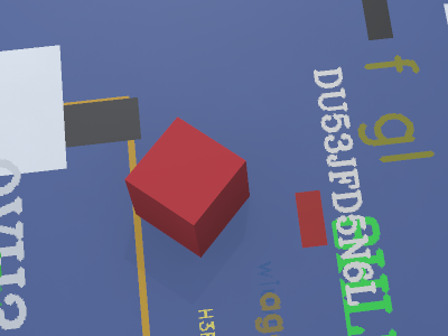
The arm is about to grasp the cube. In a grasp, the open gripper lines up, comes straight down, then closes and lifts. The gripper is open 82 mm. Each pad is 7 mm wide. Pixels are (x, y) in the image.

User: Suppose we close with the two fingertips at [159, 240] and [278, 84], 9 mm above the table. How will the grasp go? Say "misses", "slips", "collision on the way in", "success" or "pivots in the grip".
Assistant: success
